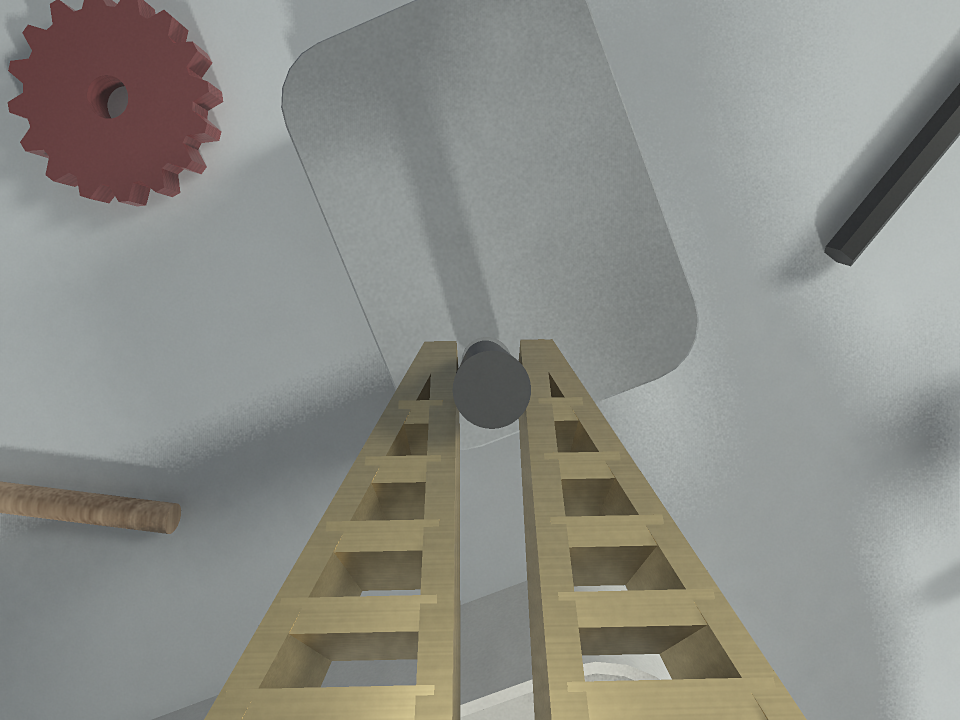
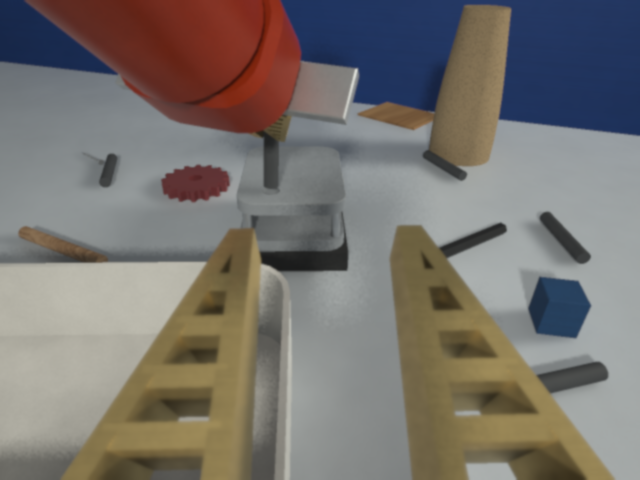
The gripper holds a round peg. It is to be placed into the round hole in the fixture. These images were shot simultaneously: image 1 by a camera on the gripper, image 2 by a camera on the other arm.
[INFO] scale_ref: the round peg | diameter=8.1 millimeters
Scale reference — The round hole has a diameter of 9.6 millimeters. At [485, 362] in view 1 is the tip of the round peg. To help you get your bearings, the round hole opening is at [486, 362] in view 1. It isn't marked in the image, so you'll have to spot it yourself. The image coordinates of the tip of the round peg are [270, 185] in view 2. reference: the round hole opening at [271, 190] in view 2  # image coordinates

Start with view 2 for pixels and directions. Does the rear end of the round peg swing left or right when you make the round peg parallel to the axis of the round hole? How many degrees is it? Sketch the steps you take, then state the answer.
Tip at [270, 185]
20 mm back along its center line: [271, 150]
If it were straight, that would be at [269, 150]
The difference has a component of 2.1 px right
At about 1.94 px/mm, that's 2.1 / 1.94 = 1.1 mm
Its rear end leans asin(1.1 / 20) = 3° that way, so its tip points left
Final answer: Left, 3°

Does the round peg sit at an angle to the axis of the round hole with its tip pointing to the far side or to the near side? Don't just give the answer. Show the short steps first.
If it were straight, the round peg would be seen about 64° from end-on
It's seen about 66° from end-on
Its rear end leans 66 - 64 = 2° to the far side, so its tip points to the near side
Final answer: Near side
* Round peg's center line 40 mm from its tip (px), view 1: [490, 382]
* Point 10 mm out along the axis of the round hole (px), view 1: [485, 368]
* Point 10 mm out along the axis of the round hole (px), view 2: [270, 173]
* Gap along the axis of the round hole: 2.9 mm
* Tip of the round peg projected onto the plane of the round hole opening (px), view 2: [271, 190]
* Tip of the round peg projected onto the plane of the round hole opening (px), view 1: [485, 360]
